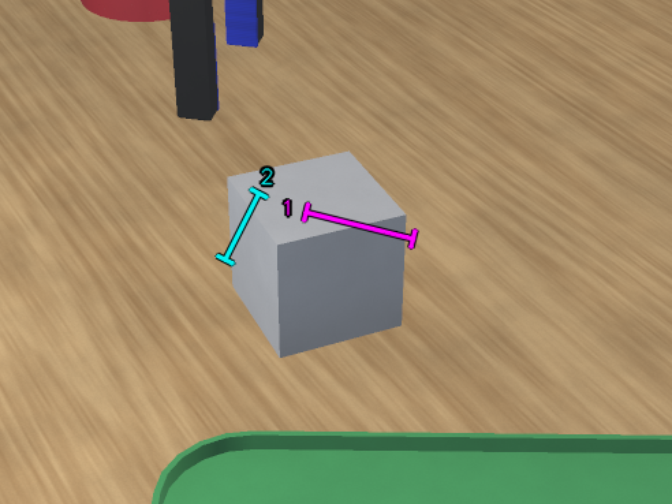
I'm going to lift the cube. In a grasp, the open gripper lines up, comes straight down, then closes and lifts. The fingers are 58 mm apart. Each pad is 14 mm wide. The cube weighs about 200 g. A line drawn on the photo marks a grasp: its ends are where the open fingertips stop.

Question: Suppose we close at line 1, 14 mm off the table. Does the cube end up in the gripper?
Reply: No.
